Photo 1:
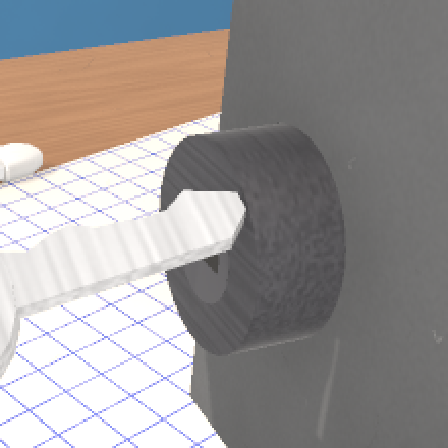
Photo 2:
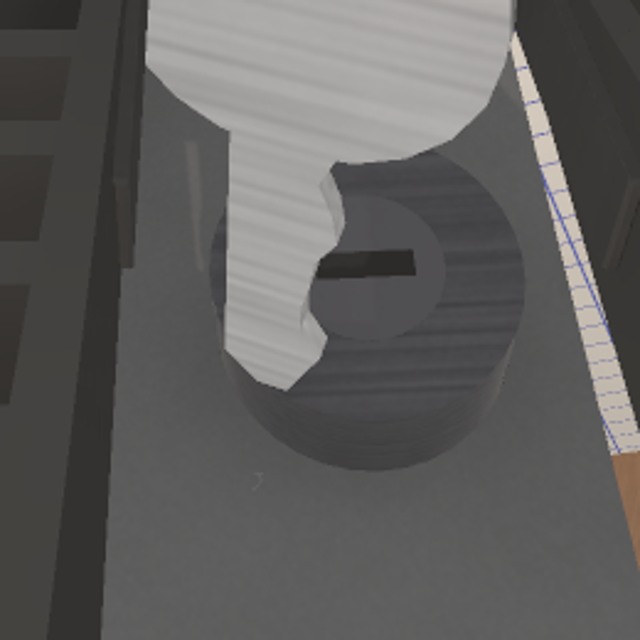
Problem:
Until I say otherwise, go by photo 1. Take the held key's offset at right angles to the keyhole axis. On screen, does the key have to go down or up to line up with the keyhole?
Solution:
Down
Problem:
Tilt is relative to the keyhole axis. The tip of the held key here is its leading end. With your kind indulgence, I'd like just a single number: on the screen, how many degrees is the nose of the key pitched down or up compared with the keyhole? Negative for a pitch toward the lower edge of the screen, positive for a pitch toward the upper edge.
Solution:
+8°
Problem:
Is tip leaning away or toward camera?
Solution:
toward
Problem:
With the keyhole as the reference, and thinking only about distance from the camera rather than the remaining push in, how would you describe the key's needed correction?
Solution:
Further from the camera
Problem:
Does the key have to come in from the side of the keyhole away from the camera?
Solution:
No
